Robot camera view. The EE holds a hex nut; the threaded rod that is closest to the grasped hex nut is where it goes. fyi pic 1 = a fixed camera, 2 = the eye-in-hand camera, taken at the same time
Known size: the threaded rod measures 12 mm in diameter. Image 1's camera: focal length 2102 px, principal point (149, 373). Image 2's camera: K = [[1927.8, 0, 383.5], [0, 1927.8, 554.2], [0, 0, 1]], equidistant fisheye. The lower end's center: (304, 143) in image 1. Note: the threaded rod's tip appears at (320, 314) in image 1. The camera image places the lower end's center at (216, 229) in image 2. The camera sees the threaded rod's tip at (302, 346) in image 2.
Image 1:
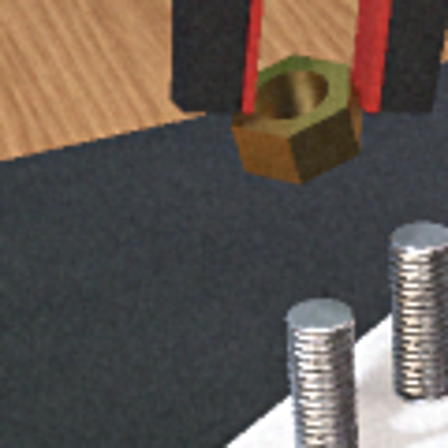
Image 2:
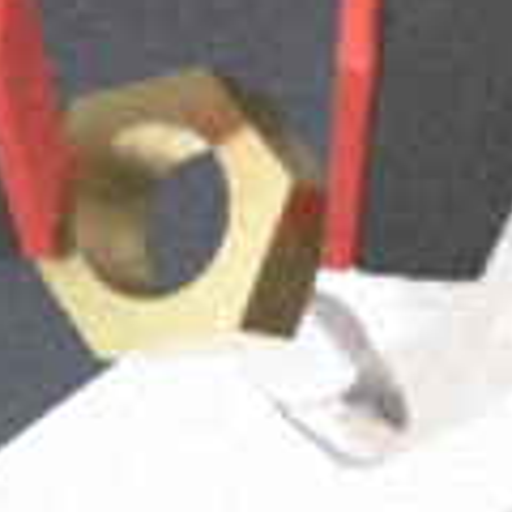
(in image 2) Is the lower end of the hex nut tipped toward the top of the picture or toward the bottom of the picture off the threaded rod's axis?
Up
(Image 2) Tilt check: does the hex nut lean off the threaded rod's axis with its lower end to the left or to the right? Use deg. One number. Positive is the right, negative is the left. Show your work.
Lower end at (216, 229)
10 mm back along its center line: (152, 212)
If it were straight, that would be at (185, 188)
The difference has a component of 34.3 px to the left
At about 13.68 px/mm, that's 34.3 / 13.68 = 2.5 mm
Its tail end leans asin(2.5 / 10) = 14° that way, so its lower end points to the right
Answer: 14
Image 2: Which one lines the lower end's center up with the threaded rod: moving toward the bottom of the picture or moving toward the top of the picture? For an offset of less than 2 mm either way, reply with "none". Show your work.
Lower end at (216, 229), threaded rod at (302, 346)
Gap along the axis ≈ 31.9 mm
Pushed straight on, it lands at (292, 332)
Its miss has a component of 14.7 px toward the top of the picture
Scale that way ≈ 10.59 px/mm
Offset = 14.7 / 10.59 = 1.4 mm
Answer: none
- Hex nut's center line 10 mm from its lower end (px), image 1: (290, 95)
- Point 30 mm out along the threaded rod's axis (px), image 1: (313, 155)
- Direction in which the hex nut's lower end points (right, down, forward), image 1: [0.27, 0.70, 0.66]
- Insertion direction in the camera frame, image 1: [0.08, 0.86, 0.51]
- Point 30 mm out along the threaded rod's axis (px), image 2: (233, 253)
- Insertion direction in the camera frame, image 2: [0.13, 0.13, 0.98]
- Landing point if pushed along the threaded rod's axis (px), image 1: (312, 311)
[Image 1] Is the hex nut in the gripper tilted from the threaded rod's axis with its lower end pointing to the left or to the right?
Right
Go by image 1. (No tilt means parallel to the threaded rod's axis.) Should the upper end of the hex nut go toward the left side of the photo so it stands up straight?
No
